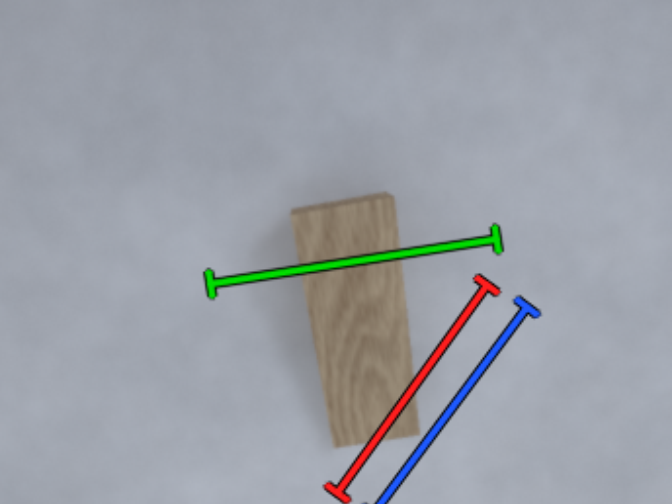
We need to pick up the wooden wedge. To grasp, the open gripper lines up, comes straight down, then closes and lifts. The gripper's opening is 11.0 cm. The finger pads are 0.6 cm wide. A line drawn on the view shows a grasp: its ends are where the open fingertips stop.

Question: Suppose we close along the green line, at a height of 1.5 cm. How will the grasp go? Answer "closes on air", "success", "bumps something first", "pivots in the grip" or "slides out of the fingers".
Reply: success
